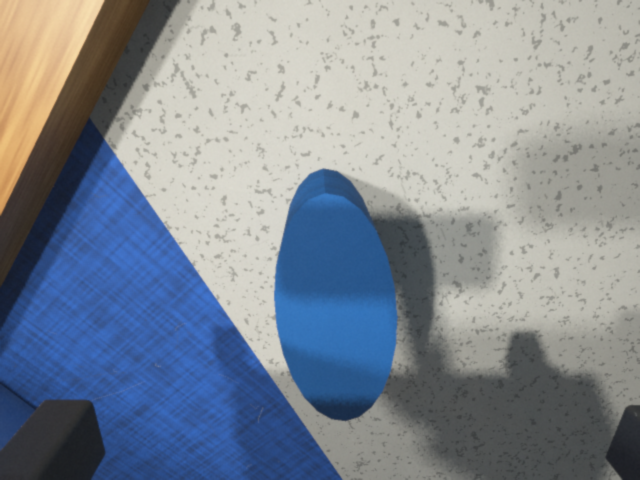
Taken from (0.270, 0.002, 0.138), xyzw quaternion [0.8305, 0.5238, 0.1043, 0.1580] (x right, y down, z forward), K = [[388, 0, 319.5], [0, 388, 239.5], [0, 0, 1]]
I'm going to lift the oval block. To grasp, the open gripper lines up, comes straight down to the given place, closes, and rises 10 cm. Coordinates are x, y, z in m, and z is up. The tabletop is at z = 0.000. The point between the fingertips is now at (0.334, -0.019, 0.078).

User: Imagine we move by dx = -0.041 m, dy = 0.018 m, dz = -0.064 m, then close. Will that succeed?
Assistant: No.

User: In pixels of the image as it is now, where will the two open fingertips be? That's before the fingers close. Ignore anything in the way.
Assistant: (172, 153) and (507, 160)

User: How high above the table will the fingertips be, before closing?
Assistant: 0.014 m

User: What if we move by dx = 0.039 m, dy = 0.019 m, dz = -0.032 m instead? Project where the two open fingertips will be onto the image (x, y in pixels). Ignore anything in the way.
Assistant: (284, 408) and (625, 411)

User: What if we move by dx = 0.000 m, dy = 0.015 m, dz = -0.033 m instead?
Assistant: (205, 312) and (583, 317)

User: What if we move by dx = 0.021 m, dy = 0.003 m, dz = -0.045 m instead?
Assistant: (220, 355) and (539, 359)
